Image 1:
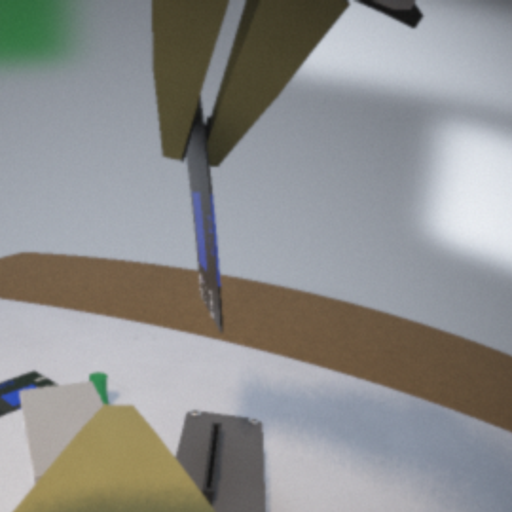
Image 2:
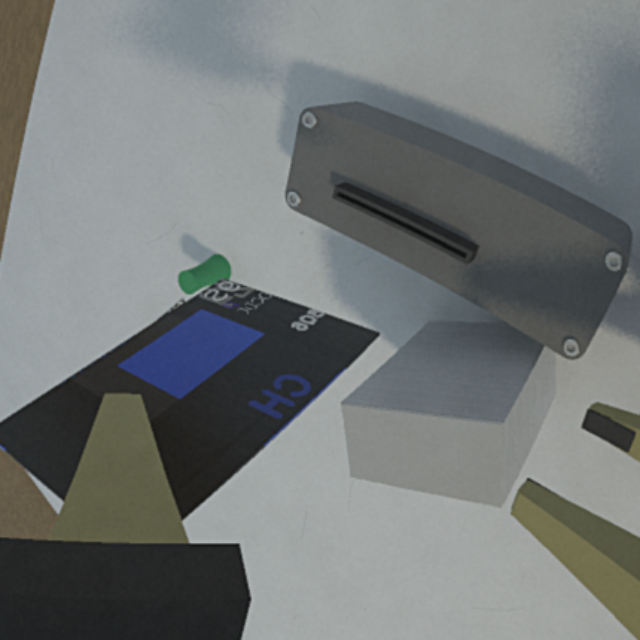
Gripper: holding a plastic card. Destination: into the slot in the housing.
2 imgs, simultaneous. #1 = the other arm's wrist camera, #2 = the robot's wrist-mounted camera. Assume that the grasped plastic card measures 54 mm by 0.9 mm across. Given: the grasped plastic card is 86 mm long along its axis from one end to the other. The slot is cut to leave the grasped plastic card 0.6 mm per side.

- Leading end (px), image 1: (210, 312)
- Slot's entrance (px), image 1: (213, 453)
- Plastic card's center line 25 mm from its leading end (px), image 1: (205, 252)
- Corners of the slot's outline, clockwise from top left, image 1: (214, 424), (218, 424), (211, 488), (206, 487)
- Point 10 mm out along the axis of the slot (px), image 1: (215, 435)
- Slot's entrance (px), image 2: (399, 222)
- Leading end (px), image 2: (295, 303)
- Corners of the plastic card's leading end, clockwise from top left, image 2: (226, 278), (376, 330), (375, 333), (226, 281)
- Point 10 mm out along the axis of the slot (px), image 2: (388, 228)
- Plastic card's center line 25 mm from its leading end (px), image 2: (239, 346)
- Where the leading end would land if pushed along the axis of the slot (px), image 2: (396, 243)
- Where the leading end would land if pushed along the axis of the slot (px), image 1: (196, 451)
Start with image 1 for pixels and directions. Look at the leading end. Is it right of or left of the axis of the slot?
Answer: Left
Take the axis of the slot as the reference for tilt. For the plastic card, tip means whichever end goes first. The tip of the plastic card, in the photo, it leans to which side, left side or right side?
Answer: right
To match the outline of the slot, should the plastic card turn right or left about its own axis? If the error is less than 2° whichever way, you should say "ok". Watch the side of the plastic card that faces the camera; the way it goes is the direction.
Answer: Left
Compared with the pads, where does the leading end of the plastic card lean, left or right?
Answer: Right
